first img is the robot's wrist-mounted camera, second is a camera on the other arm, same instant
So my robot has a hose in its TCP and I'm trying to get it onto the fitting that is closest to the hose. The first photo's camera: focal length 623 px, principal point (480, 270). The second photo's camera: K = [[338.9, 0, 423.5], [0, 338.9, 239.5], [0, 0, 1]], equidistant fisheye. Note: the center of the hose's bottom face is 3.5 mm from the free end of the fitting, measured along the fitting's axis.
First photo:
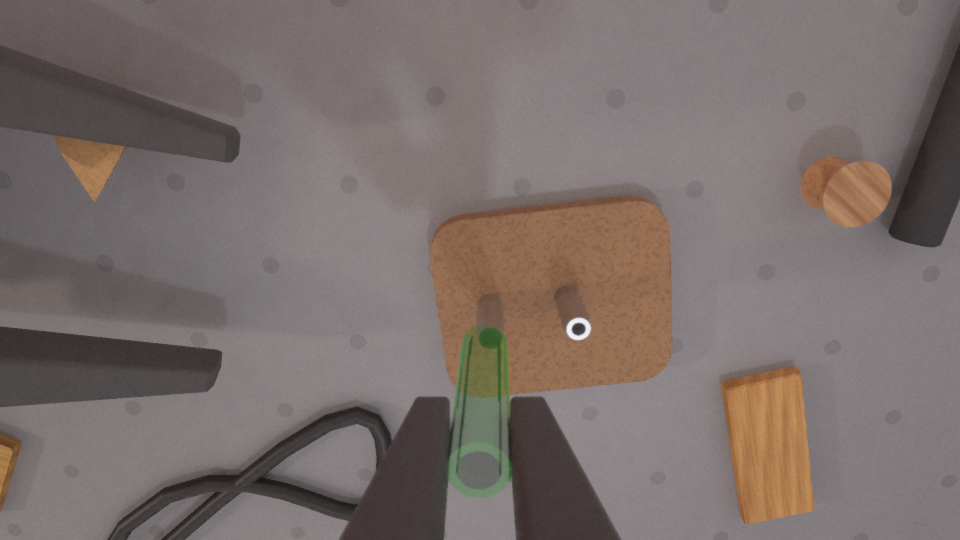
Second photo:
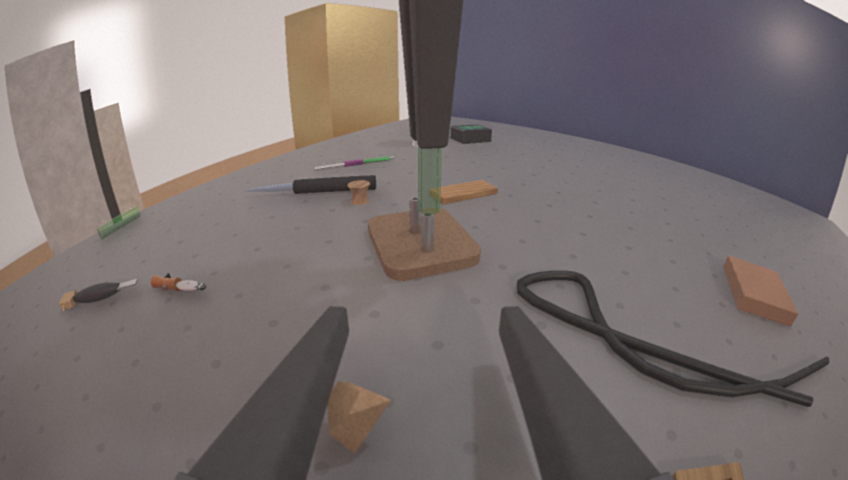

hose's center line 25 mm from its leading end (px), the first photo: (482, 394)
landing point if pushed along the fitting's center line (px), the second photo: (429, 215)
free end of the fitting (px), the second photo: (427, 214)
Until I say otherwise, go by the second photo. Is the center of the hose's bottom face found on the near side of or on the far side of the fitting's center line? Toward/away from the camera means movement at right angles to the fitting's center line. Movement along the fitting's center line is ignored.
near side
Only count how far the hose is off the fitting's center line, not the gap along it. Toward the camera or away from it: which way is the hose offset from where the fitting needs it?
Toward
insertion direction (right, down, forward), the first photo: [0.00, -0.33, 0.95]
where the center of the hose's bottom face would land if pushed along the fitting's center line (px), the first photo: (484, 339)
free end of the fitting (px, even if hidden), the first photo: (490, 338)
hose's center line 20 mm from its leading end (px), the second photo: (429, 176)
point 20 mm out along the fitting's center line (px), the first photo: (491, 374)
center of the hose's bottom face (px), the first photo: (484, 345)
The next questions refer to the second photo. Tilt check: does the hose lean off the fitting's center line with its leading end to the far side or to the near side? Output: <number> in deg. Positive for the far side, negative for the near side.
2
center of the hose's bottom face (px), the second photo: (429, 210)
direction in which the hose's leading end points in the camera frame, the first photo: [0.03, -0.33, 0.94]
